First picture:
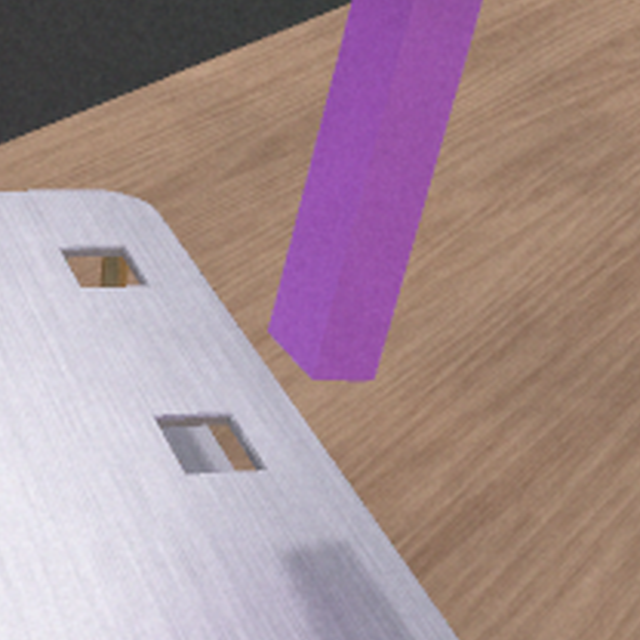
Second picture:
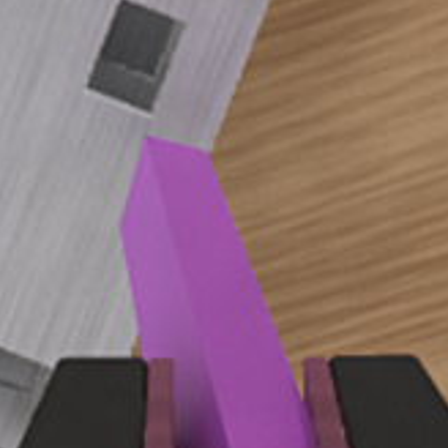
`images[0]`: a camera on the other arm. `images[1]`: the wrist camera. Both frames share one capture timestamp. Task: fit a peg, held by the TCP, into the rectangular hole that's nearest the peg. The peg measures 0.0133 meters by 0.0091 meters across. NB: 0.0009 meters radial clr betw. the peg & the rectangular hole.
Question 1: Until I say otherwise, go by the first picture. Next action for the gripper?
Tilt the peg's rear end 5 deg left and 3 deg towards the camera, pivoting on its tip. Turn it 5 deg clockwise, as seen from its rear end. Move the peg 12.8 mm left and 6.9 mm away from the camera. Then push it straight in.
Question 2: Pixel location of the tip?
[319, 359]
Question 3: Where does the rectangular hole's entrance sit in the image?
[209, 442]
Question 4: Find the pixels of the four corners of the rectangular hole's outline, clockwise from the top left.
[156, 416], [229, 413], [264, 468], [187, 472]
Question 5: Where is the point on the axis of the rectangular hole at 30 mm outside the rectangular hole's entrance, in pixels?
[235, 244]
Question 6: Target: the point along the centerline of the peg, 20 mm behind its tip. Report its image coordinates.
[357, 217]
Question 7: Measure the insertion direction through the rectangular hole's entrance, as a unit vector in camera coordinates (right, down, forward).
[-0.06, 0.89, 0.45]
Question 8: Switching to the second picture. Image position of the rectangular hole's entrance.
[135, 57]
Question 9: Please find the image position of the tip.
[162, 186]
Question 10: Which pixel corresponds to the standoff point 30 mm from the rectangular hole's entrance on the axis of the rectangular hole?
[129, 109]
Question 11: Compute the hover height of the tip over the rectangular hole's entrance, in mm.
18.7
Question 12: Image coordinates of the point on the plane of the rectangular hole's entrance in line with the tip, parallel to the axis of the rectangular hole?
[163, 147]
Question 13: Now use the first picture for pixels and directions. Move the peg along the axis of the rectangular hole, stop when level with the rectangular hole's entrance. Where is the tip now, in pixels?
[299, 482]
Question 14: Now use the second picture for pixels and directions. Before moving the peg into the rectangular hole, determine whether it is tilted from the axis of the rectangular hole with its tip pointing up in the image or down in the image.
Up
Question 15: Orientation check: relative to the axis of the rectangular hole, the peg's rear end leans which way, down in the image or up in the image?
Down
